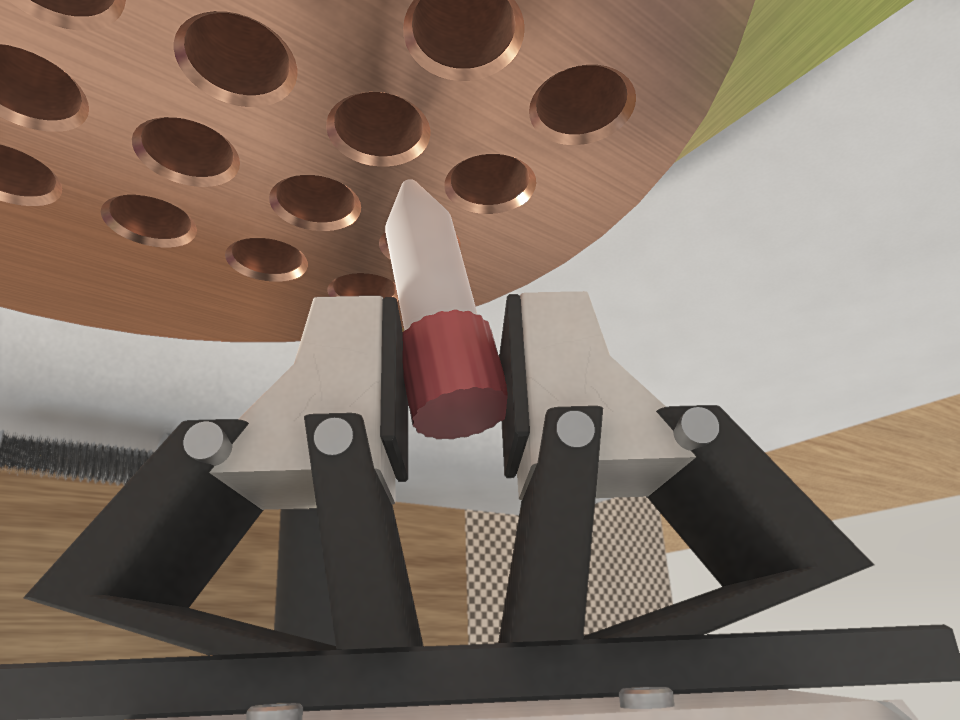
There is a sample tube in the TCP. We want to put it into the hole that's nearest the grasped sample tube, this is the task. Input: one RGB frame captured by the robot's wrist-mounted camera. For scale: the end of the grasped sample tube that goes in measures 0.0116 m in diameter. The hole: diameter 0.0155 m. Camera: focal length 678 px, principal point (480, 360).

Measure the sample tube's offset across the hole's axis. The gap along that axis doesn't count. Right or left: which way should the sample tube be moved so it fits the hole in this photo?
left

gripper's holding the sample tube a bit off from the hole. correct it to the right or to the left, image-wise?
to the left

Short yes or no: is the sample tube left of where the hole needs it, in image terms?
No

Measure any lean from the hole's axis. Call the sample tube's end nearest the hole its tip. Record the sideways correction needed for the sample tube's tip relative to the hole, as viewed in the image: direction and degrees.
Right, 9°

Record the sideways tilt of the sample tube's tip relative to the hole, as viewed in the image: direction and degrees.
Left, 9°

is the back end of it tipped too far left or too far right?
right

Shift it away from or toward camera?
Toward

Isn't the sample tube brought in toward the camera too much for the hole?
No

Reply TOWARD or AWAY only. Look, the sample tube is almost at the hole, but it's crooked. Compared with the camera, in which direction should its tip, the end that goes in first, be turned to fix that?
TOWARD
